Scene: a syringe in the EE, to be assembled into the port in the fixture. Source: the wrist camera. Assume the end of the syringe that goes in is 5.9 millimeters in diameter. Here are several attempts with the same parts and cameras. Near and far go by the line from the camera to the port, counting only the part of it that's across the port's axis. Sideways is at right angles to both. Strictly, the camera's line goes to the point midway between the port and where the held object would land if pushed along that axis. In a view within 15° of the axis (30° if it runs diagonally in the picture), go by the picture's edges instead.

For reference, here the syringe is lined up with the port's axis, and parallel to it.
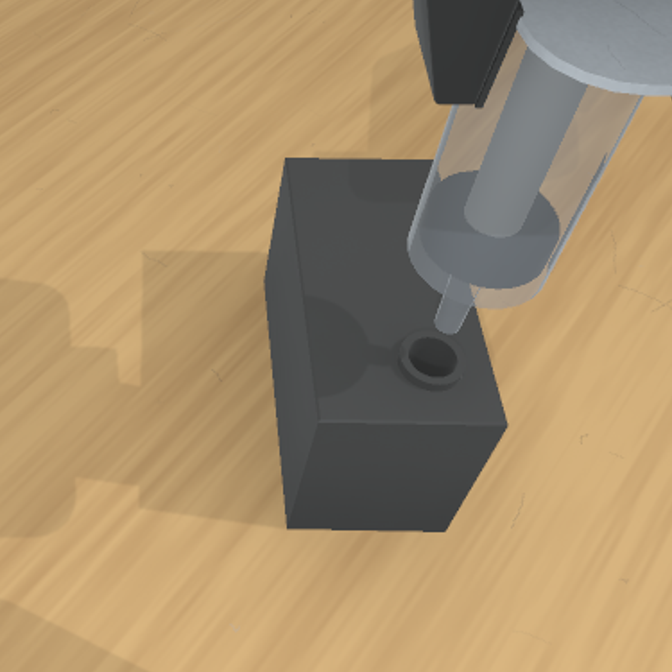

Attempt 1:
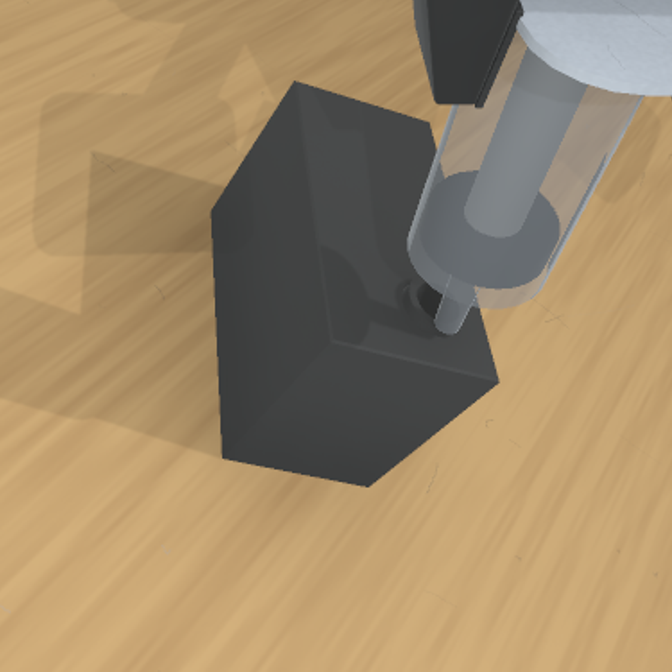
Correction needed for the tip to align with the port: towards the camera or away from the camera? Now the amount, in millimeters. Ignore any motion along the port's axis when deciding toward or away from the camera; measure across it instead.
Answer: Away, 4.1 mm
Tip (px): [447, 324]
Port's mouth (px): [438, 302]
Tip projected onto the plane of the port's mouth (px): [444, 326]
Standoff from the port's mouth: 0.9 mm

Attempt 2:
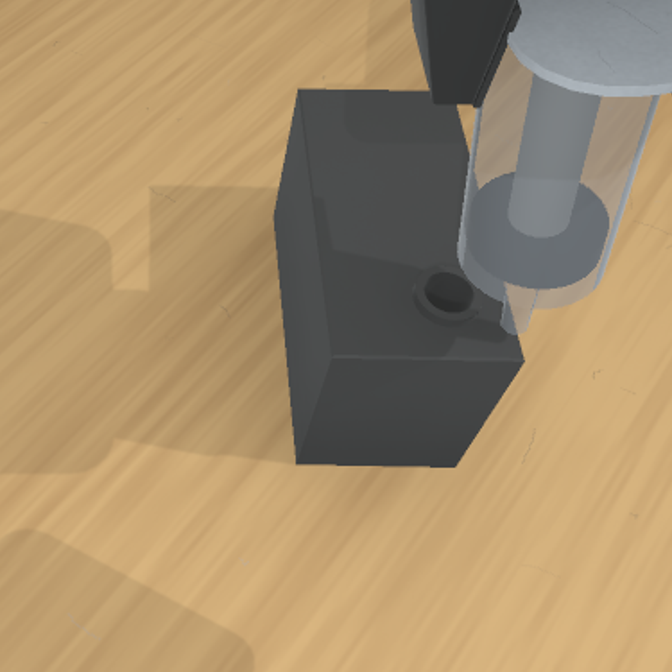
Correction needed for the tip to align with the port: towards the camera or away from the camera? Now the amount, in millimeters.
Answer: Away, 0.9 mm
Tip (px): [514, 324]
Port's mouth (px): [449, 292]
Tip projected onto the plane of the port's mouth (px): [512, 327]
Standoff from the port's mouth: 1.1 mm

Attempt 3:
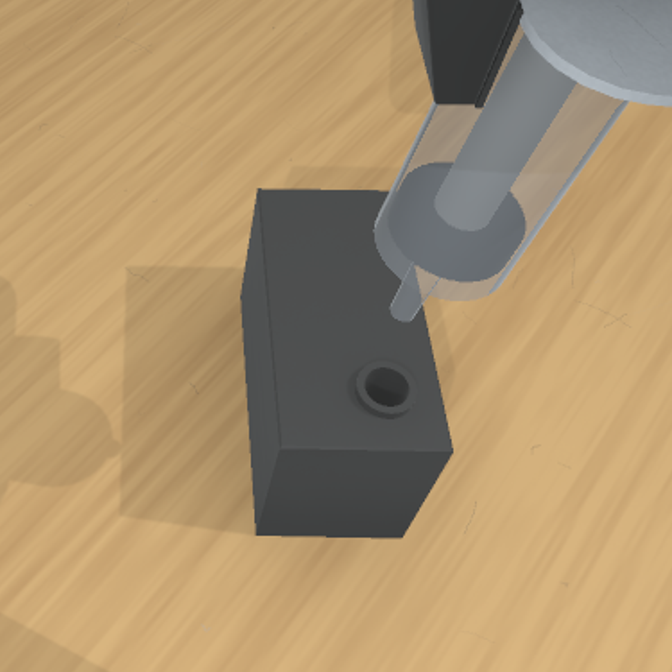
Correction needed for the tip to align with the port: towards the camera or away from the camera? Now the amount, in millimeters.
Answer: Away, 1.9 mm
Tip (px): [402, 311]
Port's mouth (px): [386, 386]
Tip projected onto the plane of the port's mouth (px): [371, 388]
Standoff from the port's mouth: 29.2 mm

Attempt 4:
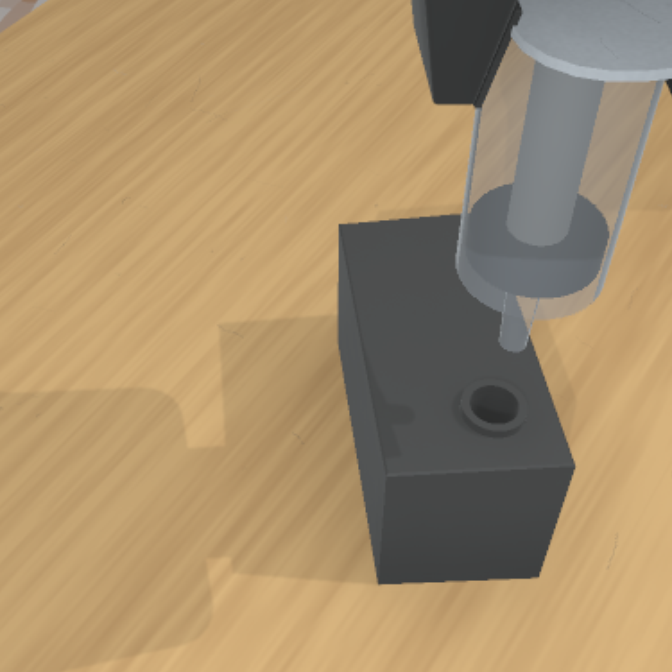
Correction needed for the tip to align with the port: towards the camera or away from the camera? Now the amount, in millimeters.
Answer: Away, 2.4 mm
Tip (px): [512, 341]
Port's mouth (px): [494, 404]
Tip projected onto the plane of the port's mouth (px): [497, 415]
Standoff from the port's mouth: 23.5 mm

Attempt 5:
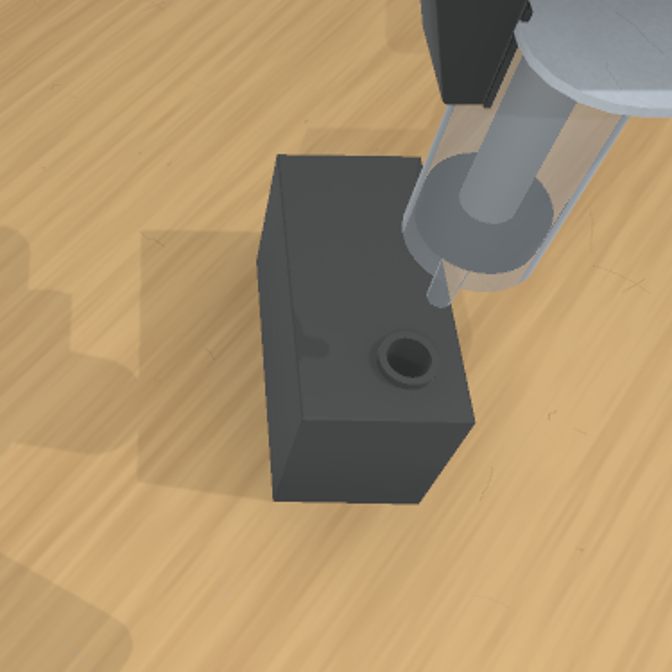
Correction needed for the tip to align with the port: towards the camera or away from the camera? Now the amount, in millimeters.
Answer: Away, 0.1 mm
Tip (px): [439, 297]
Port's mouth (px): [409, 357]
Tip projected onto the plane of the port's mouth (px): [408, 357]
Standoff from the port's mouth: 24.3 mm

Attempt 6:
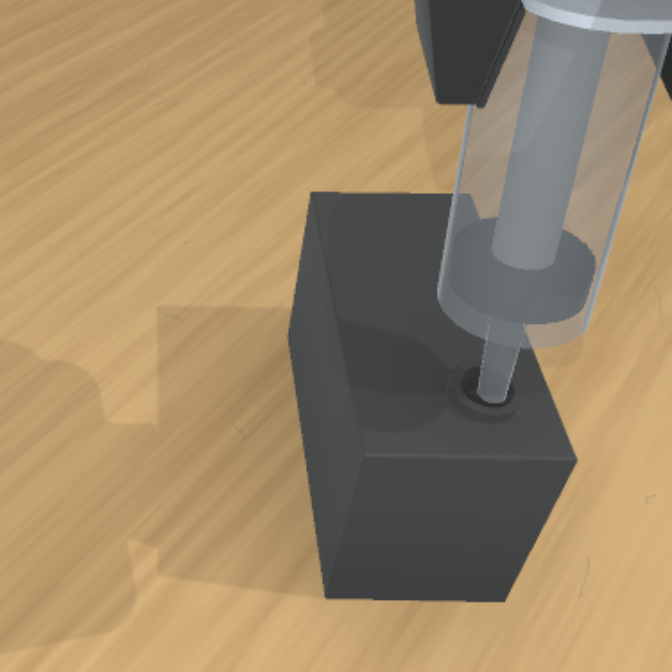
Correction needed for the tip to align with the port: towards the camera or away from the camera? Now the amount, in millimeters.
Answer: Away, 1.8 mm
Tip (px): [491, 394]
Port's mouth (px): [486, 386]
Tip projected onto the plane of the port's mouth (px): [490, 395]
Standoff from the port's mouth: 0.5 mm

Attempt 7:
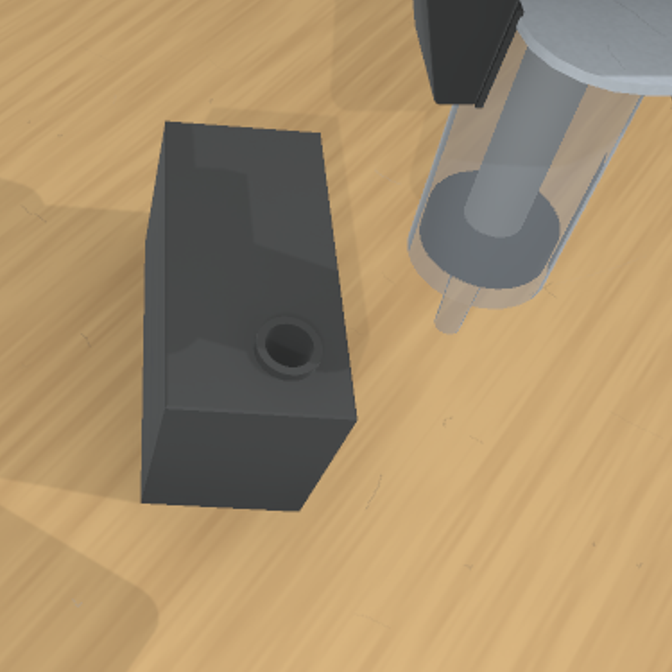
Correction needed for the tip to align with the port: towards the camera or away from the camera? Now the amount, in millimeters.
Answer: Towards, 17.0 mm
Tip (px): [447, 324]
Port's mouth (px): [289, 345]
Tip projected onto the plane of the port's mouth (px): [434, 342]
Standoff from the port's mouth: 7.1 mm
